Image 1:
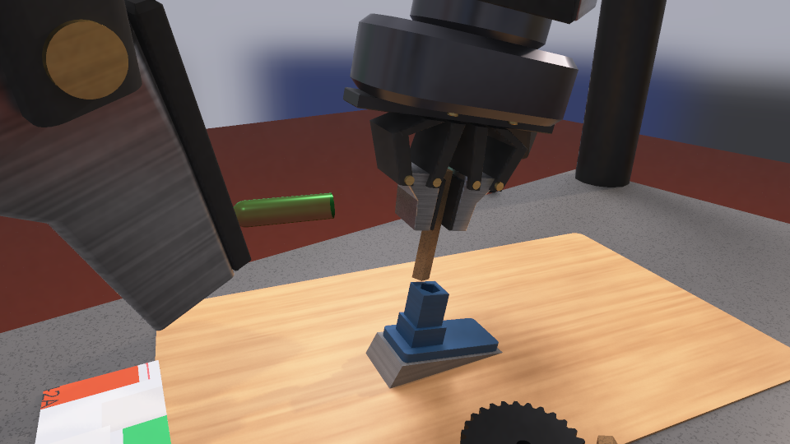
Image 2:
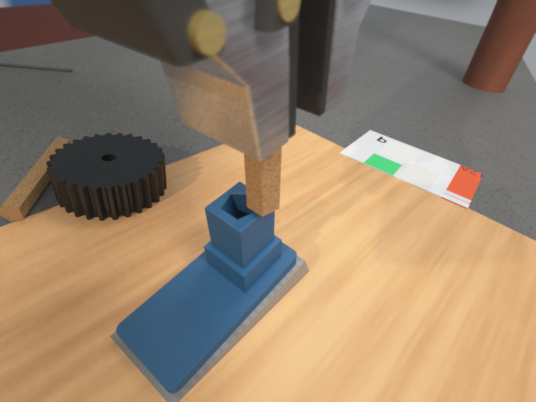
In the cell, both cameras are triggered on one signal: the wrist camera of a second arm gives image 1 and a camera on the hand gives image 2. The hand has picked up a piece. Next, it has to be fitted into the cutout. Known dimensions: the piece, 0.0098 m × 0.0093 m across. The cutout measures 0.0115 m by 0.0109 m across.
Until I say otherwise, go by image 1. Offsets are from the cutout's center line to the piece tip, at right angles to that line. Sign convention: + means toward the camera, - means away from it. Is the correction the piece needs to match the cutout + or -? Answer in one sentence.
The correction is +.
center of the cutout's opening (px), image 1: (429, 287)
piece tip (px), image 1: (419, 277)
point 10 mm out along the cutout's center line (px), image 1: (433, 270)
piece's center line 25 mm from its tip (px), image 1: (429, 235)
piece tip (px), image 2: (263, 204)
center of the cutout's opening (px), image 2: (239, 204)
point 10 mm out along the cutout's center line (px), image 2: (237, 180)
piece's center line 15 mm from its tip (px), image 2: (263, 165)
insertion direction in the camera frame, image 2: [0.00, 0.70, 0.72]
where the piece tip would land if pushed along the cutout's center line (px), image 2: (263, 210)
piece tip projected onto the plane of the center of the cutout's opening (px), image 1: (418, 281)
